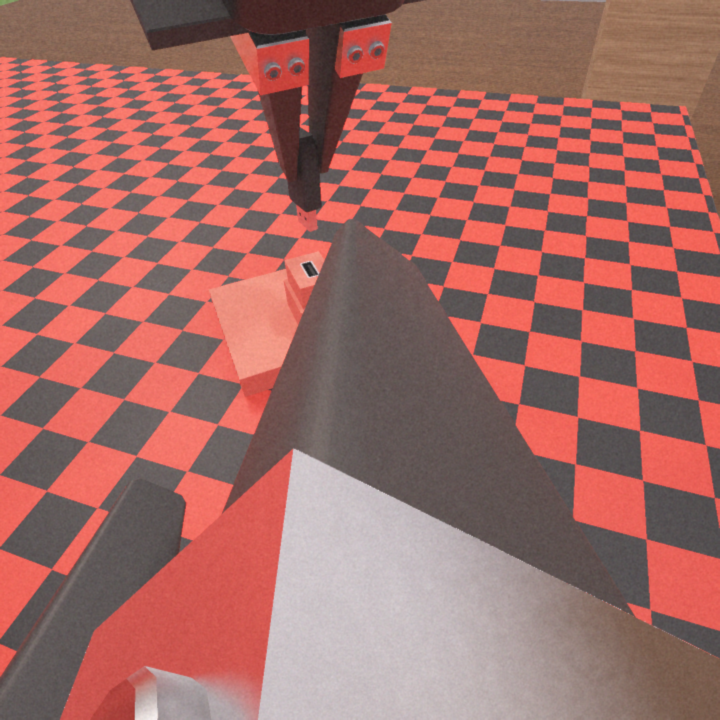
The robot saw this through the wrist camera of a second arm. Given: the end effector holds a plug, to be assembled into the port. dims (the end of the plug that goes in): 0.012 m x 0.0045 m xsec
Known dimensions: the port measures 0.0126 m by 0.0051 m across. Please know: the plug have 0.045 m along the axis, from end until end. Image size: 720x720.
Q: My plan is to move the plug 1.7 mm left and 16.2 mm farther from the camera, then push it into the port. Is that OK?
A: Not yet. That move goes the wrong way. Turn the plug 11° clockwise, as seen from its tail end. Shift the plug 1.7 mm left and 16.2 mm closer to the camera. Then guide it straight in.
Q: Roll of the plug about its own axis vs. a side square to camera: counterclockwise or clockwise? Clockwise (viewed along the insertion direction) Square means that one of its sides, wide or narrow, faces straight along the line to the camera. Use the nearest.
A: counterclockwise
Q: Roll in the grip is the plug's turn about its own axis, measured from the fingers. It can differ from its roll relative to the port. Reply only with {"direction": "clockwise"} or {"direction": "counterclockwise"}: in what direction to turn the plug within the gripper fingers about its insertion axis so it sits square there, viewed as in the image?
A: {"direction": "clockwise"}
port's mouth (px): (309, 269)
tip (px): (307, 225)
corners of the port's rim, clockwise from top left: (301, 263), (310, 261), (318, 274), (309, 277)
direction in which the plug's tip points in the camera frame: [0.01, 0.71, 0.71]
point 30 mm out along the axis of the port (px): (302, 214)
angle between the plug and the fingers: 23°
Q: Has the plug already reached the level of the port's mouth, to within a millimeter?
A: no
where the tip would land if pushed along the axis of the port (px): (310, 250)
